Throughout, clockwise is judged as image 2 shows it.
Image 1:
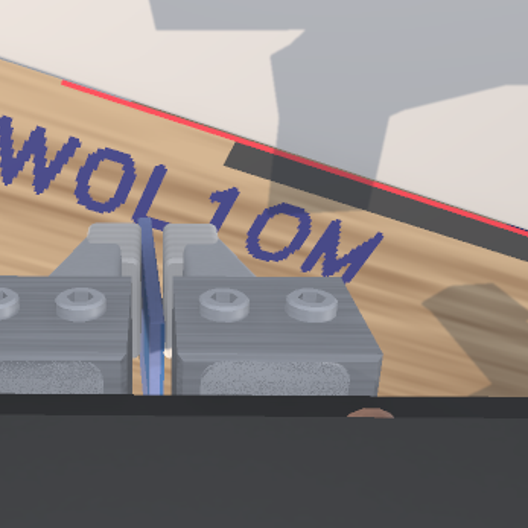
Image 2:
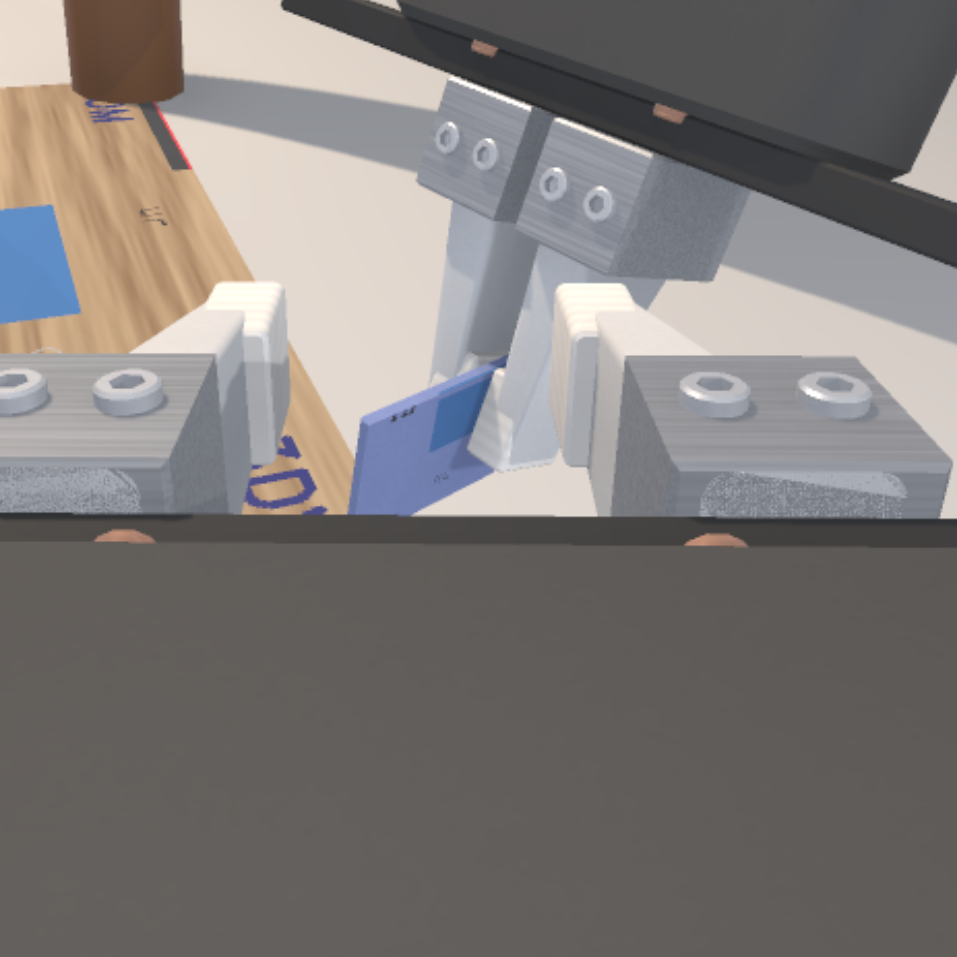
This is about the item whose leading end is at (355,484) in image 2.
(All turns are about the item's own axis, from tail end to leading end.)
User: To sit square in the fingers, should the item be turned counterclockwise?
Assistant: Yes
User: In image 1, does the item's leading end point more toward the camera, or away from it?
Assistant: Away
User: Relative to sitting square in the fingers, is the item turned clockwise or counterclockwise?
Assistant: Clockwise
